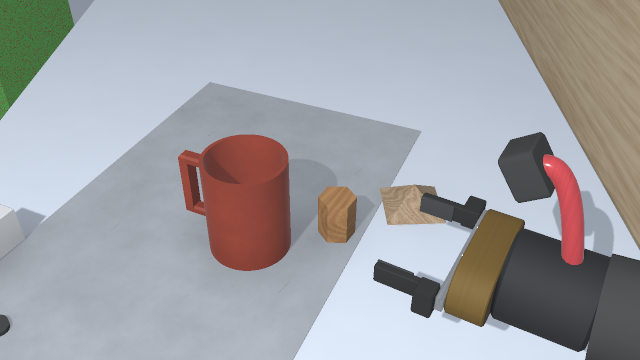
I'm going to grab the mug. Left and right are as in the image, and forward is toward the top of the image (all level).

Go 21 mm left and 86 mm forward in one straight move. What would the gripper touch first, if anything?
Nothing
